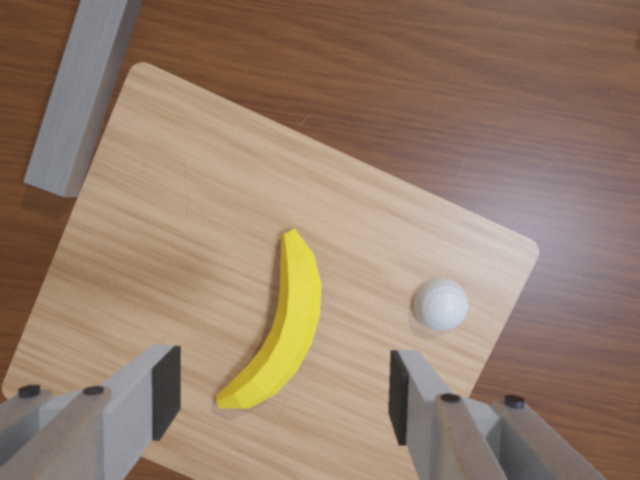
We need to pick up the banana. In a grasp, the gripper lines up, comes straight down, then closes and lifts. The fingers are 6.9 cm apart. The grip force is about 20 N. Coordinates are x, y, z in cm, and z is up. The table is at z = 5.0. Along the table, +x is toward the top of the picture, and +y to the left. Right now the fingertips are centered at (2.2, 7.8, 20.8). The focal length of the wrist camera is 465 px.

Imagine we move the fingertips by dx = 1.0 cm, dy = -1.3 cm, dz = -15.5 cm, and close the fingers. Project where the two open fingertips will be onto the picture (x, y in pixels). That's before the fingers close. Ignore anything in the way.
(270, 273) and (374, 276)

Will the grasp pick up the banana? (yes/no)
yes
